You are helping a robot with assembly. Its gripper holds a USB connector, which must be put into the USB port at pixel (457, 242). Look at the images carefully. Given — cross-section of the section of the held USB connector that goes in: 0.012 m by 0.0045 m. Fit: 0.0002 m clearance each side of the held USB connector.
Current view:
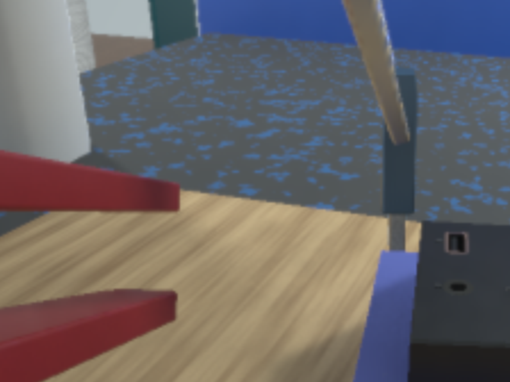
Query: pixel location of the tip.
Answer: (396, 243)
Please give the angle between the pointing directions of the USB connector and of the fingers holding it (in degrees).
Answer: 17°
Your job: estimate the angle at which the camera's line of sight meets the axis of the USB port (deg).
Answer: 63°
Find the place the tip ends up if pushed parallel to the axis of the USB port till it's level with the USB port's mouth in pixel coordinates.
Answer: (396, 249)
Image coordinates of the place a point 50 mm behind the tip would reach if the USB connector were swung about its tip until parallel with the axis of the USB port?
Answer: (401, 73)
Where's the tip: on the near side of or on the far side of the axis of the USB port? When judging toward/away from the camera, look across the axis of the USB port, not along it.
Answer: Near side
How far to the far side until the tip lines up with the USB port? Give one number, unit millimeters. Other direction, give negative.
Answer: 6.4
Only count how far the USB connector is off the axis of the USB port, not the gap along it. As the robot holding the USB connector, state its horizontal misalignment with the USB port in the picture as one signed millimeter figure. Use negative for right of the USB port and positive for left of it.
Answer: +18.1 mm
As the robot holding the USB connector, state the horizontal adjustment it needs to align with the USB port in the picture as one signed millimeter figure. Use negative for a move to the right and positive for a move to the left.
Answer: -18.1 mm
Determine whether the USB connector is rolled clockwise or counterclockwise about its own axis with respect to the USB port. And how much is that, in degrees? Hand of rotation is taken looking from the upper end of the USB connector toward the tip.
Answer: Counterclockwise, 6°
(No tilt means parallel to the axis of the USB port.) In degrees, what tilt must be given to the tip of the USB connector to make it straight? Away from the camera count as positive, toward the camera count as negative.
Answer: +3°
